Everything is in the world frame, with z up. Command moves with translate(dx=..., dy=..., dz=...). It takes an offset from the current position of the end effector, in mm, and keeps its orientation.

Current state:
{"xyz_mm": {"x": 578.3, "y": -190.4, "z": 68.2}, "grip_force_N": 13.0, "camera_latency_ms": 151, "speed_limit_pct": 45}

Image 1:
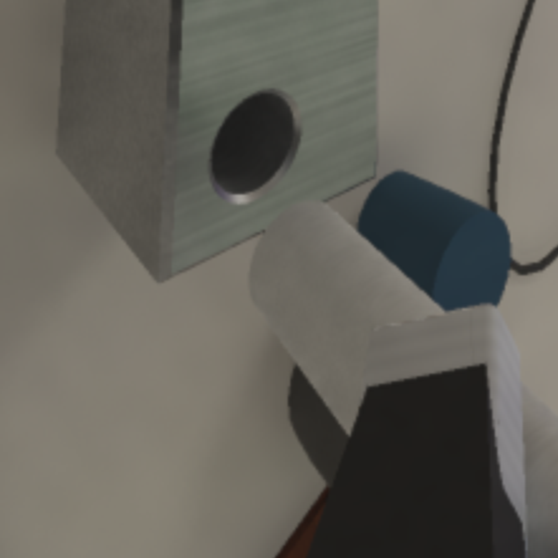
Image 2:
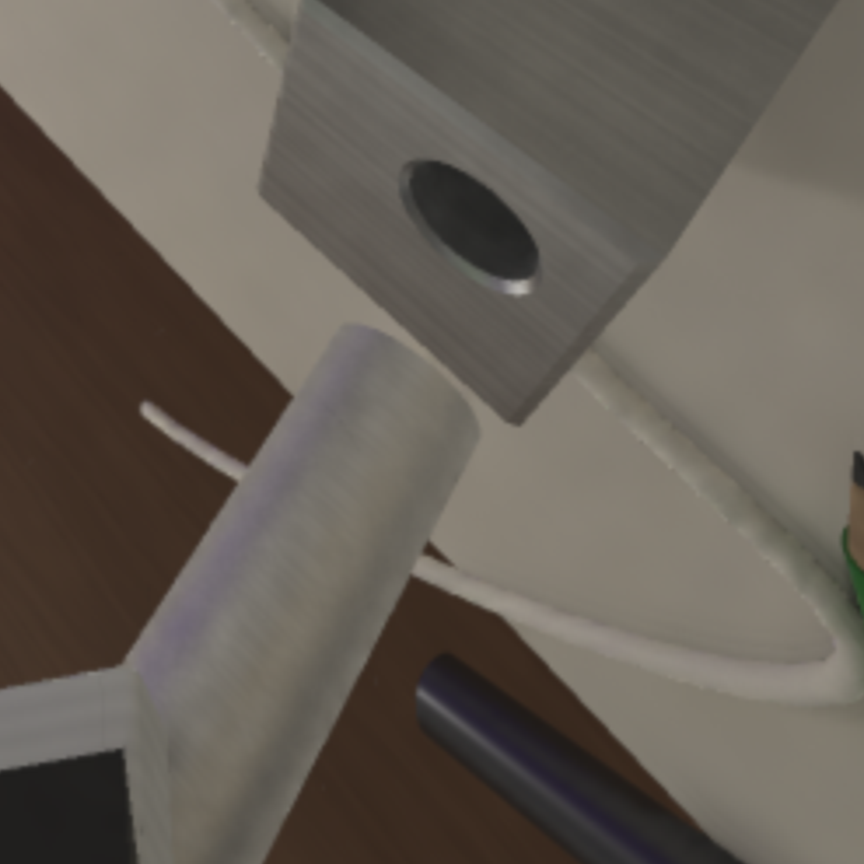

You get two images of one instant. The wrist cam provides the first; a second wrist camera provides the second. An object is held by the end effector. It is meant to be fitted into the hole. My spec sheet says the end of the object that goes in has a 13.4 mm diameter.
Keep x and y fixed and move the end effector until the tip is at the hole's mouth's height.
translate(dx=0.0, dy=0.0, dz=-19.8)
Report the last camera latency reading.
151 ms
